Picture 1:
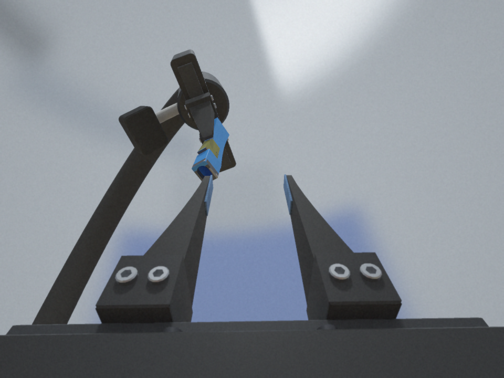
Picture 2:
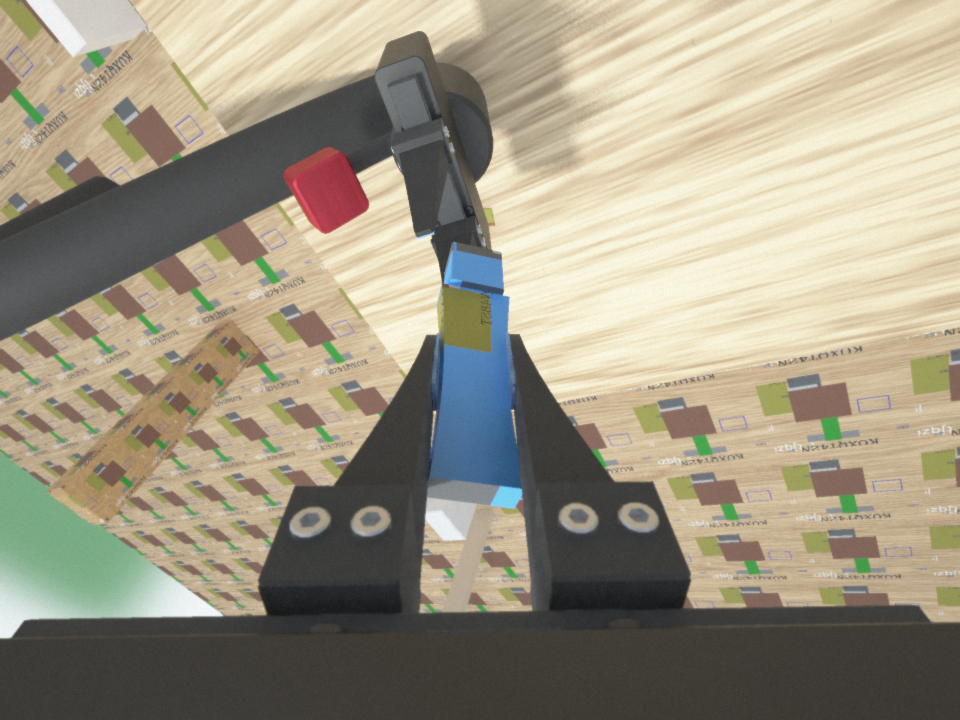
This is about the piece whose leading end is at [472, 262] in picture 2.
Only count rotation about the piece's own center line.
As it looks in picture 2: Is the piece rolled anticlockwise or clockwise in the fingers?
clockwise
